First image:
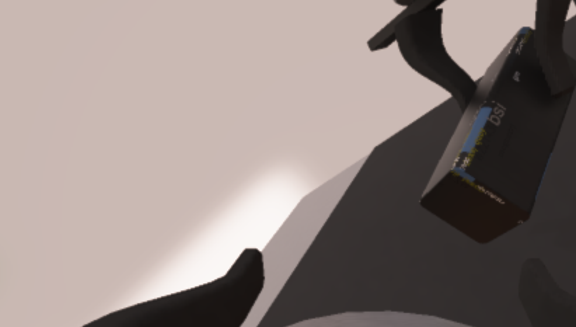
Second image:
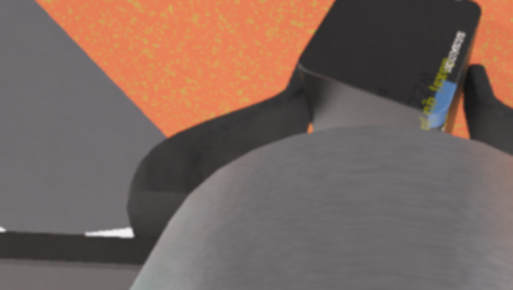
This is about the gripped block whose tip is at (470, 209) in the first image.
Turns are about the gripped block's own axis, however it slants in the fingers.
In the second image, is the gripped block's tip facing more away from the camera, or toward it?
away

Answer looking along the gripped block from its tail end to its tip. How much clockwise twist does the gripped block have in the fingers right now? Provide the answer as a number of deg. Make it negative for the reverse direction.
19

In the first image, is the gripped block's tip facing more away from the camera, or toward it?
toward

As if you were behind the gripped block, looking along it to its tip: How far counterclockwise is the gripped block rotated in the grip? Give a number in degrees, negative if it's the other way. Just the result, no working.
-19
